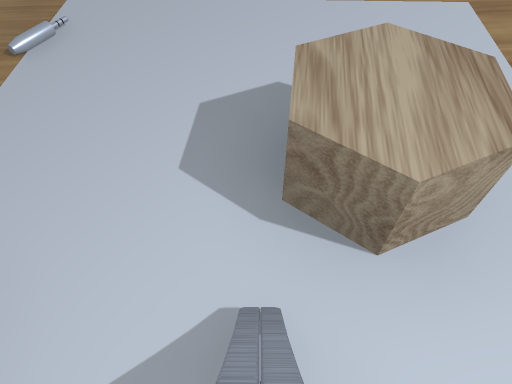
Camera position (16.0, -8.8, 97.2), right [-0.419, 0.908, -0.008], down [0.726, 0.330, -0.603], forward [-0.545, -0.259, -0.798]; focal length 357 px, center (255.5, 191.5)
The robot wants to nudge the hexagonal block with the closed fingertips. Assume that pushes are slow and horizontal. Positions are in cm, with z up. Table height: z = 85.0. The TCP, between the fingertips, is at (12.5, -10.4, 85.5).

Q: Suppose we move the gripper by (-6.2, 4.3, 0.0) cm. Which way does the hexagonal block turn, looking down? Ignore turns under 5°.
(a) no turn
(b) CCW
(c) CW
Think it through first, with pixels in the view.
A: The push goes from (260, 313) to (424, 214).
In the view, it goes mostly right.
The center of mass is at (382, 132). Projected to the push's height, it's at (371, 161).
The push's line passes below the center of mass.
Pushing right, below the center of mass, turns it counterclockwise.
Answer: b

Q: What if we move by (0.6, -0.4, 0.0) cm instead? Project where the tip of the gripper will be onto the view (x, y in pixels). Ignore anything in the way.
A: (240, 324)

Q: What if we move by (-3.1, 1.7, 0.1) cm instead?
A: (337, 254)

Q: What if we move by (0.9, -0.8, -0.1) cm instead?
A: (226, 330)
